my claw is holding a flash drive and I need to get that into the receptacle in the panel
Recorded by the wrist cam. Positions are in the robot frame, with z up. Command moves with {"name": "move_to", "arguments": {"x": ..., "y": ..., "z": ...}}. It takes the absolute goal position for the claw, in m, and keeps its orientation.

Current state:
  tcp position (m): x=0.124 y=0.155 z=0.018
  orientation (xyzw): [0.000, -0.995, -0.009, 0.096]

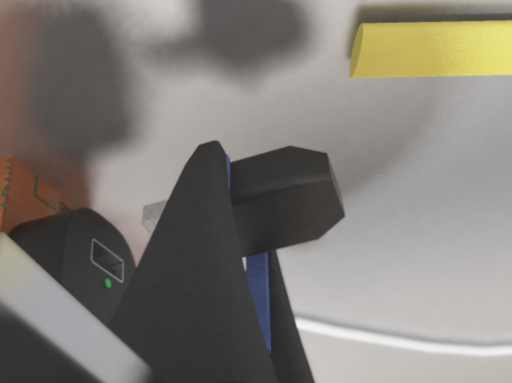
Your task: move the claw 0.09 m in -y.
{"name": "move_to", "arguments": {"x": 0.124, "y": 0.065, "z": 0.018}}
